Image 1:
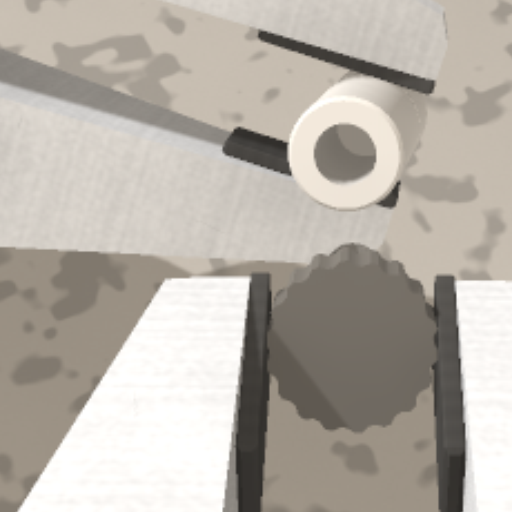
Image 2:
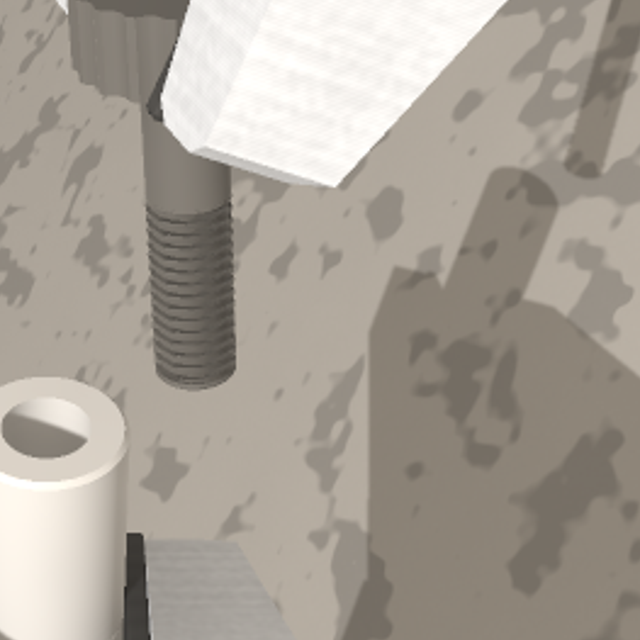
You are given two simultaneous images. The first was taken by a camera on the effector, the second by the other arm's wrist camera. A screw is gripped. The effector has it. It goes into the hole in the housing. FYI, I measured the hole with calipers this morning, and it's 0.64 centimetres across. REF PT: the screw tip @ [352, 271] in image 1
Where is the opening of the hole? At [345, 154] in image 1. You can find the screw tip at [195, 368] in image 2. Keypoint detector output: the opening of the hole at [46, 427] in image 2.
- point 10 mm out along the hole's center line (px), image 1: [330, 173]
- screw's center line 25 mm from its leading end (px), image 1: [351, 332]
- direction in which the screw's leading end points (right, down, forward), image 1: [0.01, -0.06, 1.00]
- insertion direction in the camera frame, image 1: [0.14, -0.10, 0.99]
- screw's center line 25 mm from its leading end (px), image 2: [182, 46]
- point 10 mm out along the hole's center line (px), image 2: [46, 315]
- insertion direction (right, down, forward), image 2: [0.00, 0.81, 0.59]
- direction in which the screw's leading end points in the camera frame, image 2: [0.08, 0.86, 0.50]
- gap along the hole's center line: 1.7 mm
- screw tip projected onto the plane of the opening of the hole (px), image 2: [194, 386]
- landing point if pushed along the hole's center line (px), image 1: [354, 267]

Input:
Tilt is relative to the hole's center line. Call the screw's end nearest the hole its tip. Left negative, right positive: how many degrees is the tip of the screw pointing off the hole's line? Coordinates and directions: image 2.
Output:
5°

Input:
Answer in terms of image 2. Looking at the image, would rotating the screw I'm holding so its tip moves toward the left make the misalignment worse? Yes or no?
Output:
No

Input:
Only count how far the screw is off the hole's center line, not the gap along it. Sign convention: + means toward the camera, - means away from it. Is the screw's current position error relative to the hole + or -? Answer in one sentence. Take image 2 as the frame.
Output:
The error is -.

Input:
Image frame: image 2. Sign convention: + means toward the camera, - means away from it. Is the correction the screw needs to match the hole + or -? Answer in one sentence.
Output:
The correction is +.

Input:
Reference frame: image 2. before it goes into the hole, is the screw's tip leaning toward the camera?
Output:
yes

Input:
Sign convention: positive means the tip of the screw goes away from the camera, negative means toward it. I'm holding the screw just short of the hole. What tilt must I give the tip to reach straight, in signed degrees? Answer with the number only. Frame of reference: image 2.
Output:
6
